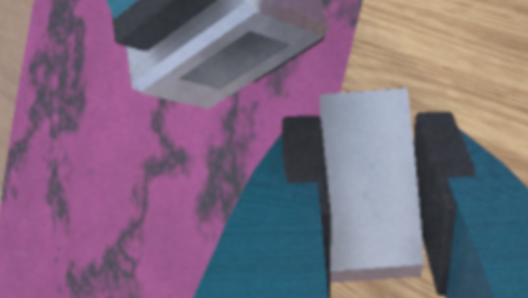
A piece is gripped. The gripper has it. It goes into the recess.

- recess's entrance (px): (233, 61)
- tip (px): (364, 101)
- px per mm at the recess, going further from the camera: 2.8
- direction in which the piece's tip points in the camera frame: [-0.02, -0.88, 0.47]
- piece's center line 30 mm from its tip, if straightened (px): (404, 247)
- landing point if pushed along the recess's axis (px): (361, 92)
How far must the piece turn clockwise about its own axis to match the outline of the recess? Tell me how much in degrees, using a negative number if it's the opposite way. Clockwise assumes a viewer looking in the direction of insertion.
-36.3
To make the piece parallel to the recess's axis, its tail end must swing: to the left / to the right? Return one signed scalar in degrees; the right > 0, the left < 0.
10.4
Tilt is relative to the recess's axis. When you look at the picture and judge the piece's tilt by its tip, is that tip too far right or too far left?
The tip is too far right.
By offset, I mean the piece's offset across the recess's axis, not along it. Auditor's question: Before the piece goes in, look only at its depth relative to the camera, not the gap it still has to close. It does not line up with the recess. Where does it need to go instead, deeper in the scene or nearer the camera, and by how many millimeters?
Nearer the camera, 25.8 mm
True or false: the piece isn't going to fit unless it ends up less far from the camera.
True
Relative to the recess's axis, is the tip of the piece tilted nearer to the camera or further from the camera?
further
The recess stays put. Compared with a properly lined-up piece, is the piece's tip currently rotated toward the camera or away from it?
The tip is rotated 3.7° away from the camera.
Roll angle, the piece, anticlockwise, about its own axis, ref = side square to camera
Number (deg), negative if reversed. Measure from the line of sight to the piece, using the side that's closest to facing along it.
-0.5
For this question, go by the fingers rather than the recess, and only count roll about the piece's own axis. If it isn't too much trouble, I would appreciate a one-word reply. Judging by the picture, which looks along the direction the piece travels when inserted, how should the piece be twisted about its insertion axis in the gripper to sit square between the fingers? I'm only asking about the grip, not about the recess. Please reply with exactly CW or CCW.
CW
